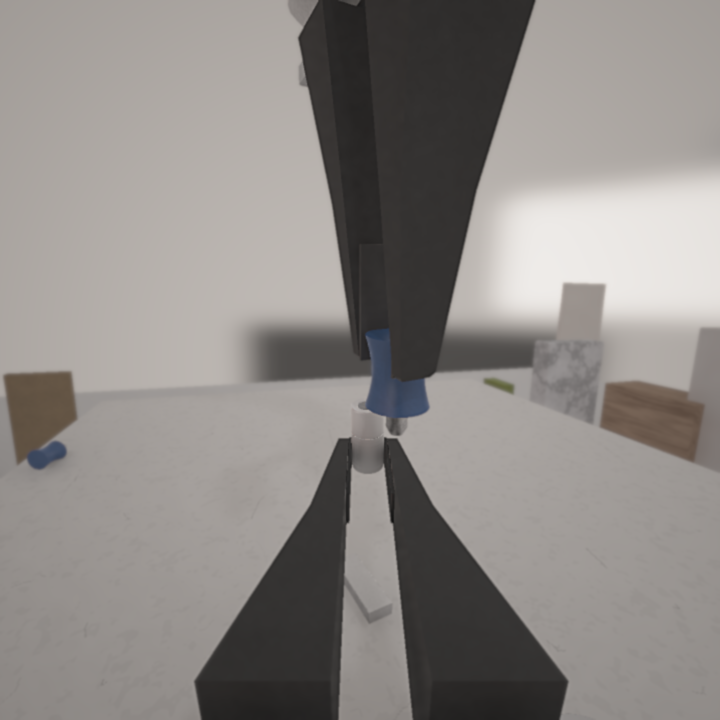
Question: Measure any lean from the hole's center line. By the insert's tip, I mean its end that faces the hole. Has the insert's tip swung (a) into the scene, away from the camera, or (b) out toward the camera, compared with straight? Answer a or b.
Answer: b
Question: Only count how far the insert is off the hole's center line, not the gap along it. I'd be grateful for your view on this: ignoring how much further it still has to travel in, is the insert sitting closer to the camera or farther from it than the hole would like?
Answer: closer
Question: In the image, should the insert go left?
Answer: Yes
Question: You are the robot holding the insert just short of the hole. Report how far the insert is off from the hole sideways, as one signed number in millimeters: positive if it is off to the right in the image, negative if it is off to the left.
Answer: +9 mm
